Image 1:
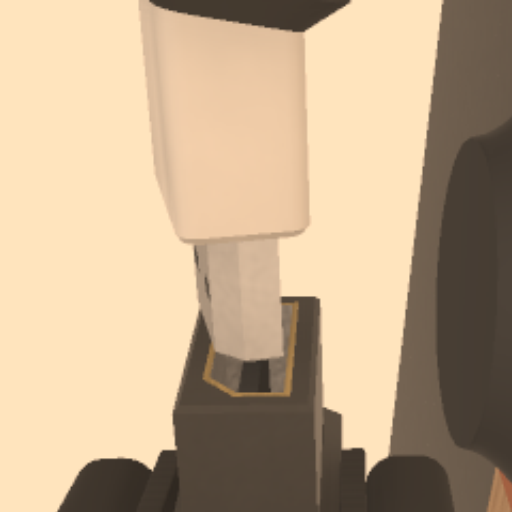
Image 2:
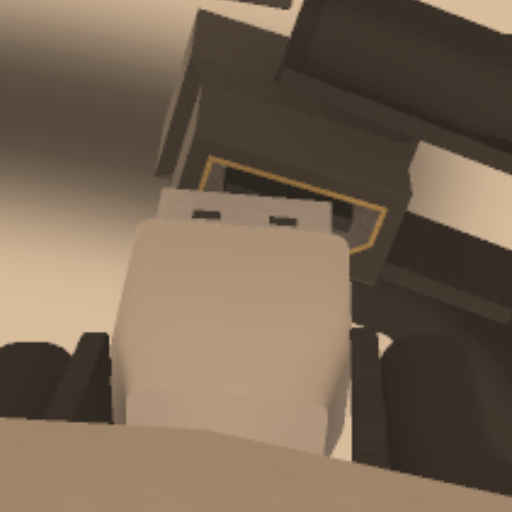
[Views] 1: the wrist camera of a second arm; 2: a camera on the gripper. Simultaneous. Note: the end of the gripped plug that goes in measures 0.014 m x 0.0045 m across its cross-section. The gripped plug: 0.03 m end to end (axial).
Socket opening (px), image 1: (252, 346)
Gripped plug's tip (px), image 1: (236, 324)
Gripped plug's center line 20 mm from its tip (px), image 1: (217, 40)
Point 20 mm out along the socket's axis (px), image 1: (234, 56)
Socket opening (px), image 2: (288, 213)
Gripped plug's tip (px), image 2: (245, 217)
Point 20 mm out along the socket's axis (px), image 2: (287, 346)
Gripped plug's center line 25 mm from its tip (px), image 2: (229, 390)
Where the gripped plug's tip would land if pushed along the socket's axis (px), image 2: (245, 216)
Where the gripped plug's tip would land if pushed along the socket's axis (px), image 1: (236, 327)

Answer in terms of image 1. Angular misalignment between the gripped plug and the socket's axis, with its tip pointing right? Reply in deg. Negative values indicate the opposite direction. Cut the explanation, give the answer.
-0.1

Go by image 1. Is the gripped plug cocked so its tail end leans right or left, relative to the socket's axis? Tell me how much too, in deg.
Right, 0.1°

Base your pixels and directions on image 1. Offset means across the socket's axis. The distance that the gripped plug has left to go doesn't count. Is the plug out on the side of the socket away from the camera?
Yes

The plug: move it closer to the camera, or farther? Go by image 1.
Closer

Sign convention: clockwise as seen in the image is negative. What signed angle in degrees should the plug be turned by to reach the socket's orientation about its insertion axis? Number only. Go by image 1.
-13.2

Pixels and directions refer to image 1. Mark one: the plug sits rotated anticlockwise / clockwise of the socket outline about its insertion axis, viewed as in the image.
anticlockwise

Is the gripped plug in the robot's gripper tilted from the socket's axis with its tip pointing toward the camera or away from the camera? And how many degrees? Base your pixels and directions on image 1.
Toward, 0.8°

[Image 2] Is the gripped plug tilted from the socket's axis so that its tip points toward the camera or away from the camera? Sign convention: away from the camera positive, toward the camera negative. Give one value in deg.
+0.3

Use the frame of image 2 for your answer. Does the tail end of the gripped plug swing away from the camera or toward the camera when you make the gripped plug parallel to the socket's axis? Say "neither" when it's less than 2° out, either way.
neither
